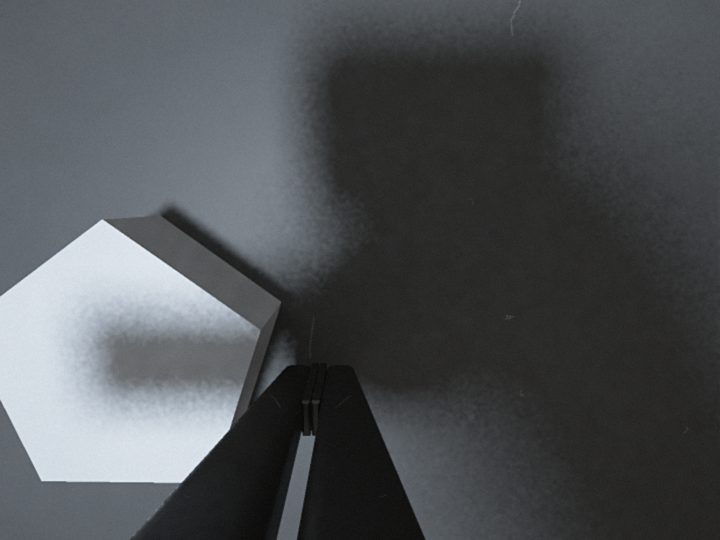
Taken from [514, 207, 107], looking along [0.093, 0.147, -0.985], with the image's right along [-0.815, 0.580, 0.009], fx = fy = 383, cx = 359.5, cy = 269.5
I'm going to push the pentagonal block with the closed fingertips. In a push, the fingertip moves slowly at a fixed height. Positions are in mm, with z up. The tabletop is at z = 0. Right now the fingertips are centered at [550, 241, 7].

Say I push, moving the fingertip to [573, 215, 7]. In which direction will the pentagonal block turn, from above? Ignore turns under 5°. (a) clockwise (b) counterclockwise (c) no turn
c

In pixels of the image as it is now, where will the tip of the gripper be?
[195, 350]
